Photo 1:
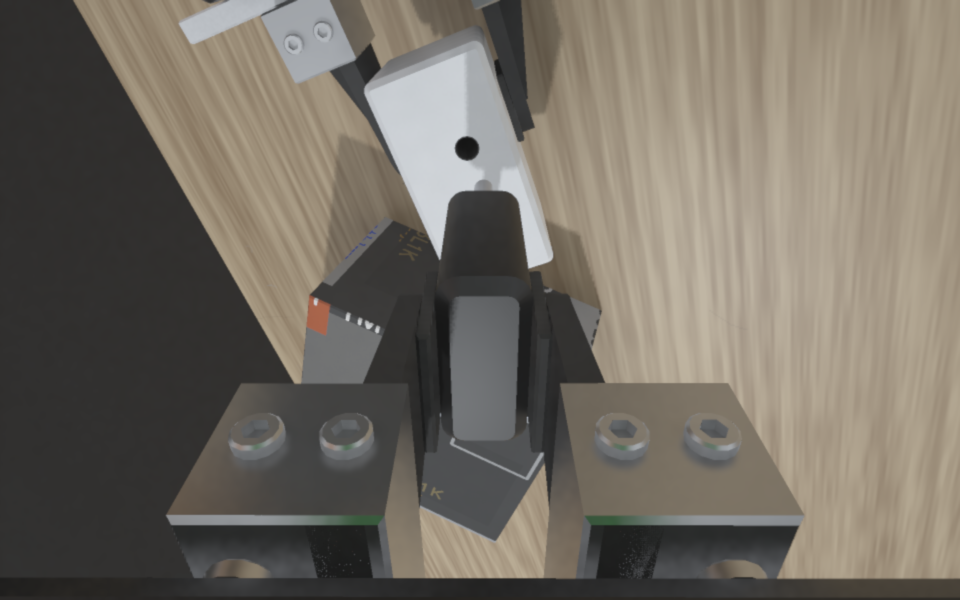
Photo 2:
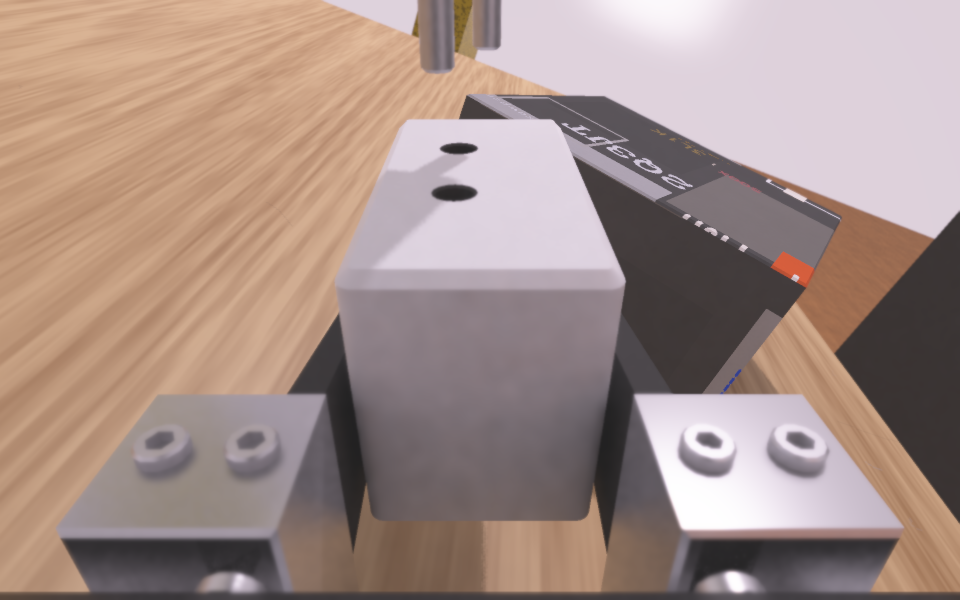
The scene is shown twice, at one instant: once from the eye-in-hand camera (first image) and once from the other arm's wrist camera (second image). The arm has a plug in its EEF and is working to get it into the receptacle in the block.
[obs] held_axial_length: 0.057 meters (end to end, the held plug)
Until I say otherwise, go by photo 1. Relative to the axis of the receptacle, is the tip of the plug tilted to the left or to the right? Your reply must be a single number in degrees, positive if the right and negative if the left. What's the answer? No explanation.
0.2

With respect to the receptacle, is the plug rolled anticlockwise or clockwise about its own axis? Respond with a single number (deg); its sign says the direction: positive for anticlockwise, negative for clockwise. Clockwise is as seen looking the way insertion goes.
-20.0

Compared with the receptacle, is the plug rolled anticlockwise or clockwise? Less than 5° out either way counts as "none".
clockwise

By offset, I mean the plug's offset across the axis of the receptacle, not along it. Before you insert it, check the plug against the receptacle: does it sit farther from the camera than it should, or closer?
Farther

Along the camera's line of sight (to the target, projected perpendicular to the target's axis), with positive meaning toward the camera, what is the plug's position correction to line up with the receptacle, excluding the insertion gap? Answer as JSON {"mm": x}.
{"mm": 5.7}

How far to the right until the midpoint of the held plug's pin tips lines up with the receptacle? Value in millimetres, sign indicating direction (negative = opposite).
-0.8

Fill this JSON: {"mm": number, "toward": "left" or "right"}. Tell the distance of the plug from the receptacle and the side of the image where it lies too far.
{"mm": 0.8, "toward": "right"}
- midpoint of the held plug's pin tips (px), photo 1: (483, 225)
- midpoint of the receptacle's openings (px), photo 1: (480, 183)
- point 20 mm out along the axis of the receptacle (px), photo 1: (480, 213)
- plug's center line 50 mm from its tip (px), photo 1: (483, 347)
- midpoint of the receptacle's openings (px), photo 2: (456, 168)
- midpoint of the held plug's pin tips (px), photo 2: (464, 59)
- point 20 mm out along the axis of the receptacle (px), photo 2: (453, 16)
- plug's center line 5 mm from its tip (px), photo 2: (464, 19)
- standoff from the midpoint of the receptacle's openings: 14.0 mm
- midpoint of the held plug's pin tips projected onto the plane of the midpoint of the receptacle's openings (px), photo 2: (465, 156)
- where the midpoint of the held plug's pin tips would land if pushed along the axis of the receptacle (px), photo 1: (483, 204)
